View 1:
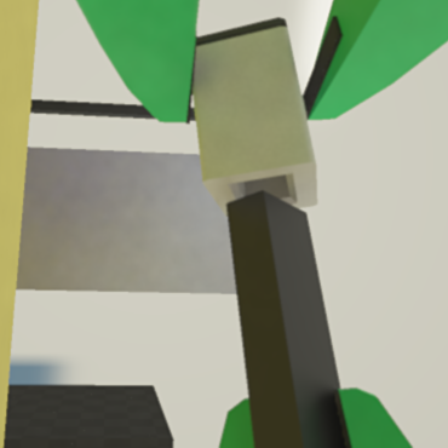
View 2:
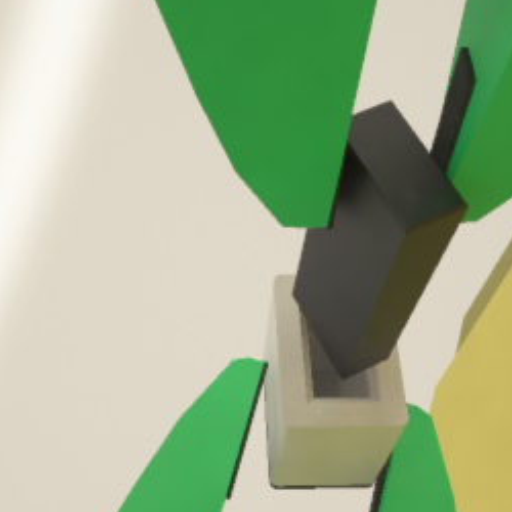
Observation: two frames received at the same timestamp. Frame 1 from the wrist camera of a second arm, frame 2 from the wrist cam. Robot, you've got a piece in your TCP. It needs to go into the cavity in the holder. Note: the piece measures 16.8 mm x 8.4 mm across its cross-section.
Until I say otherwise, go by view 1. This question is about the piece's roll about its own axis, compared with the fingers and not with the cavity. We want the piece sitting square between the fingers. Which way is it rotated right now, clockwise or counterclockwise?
Right now it's rotated counterclockwise, by 25°.
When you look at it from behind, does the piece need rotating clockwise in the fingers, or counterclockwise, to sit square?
clockwise
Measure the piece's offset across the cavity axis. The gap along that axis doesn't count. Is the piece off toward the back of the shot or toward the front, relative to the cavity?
Toward the back
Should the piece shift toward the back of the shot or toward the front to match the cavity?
Toward the front
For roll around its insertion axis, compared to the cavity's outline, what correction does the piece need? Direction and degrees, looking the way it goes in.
Clockwise 25°
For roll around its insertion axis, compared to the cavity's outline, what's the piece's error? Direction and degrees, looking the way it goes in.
Counterclockwise 25°
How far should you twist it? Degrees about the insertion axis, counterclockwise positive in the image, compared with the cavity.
-25
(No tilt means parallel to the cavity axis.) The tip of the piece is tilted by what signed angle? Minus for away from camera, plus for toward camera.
-5°
